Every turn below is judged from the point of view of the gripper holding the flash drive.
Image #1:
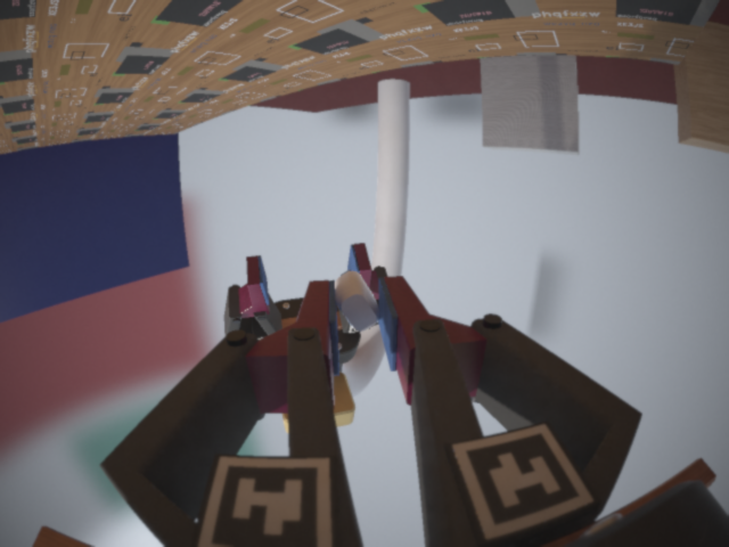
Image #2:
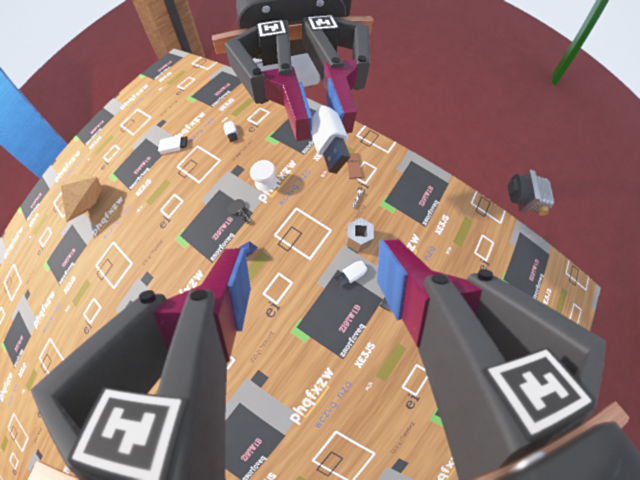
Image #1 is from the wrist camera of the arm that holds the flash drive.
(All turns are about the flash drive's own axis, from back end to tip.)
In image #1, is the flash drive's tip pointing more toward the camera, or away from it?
away
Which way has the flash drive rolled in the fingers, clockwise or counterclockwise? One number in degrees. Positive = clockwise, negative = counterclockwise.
-30
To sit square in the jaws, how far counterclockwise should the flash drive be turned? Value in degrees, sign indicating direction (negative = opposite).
-30
